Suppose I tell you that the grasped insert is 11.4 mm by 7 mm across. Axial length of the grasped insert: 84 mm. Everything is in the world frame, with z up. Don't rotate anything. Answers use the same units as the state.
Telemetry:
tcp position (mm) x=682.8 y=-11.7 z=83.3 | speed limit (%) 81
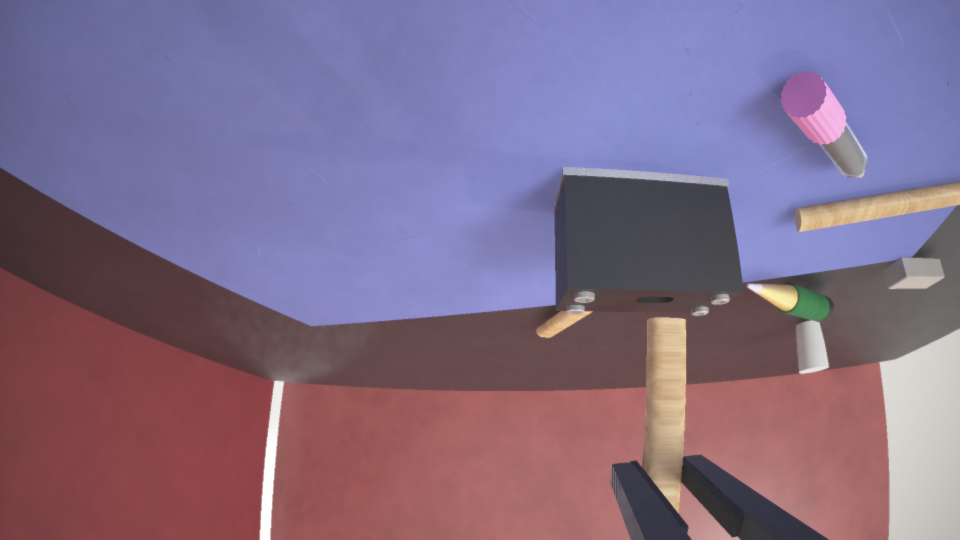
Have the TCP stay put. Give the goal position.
x=682.8 y=-11.7 z=83.3
